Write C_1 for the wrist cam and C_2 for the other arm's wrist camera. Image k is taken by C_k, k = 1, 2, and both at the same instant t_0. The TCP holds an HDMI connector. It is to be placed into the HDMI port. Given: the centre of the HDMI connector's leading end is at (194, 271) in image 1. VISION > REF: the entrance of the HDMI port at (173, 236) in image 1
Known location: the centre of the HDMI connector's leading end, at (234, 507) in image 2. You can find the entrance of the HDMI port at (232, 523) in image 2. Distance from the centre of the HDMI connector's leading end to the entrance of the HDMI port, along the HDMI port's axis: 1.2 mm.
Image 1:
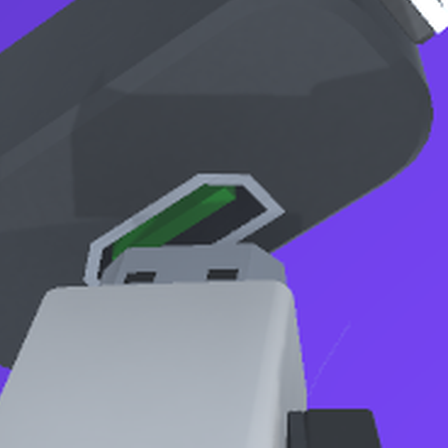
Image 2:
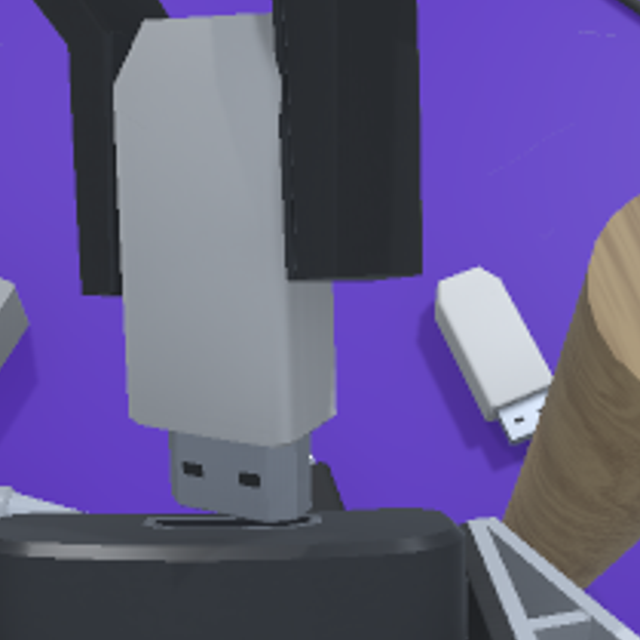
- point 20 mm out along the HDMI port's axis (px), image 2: (229, 316)
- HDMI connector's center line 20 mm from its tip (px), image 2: (227, 310)
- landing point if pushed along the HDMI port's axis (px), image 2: (235, 518)
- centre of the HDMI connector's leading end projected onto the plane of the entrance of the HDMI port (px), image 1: (194, 259)
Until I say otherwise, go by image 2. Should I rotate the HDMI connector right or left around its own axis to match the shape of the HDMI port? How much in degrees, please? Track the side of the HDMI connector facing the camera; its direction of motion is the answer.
30° right
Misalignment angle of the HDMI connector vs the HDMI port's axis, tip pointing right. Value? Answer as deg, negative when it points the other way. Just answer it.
1
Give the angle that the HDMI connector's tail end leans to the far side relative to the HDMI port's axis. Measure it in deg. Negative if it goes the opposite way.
-15
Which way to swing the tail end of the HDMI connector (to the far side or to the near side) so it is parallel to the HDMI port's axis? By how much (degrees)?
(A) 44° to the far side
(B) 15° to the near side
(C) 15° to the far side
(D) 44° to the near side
C
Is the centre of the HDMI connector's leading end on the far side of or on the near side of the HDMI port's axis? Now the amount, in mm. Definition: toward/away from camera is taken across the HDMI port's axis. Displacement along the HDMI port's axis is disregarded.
2.7 mm to the far side
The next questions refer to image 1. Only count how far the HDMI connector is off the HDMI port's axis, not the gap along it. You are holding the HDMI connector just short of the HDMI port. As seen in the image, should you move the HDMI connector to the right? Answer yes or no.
No
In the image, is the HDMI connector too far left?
No
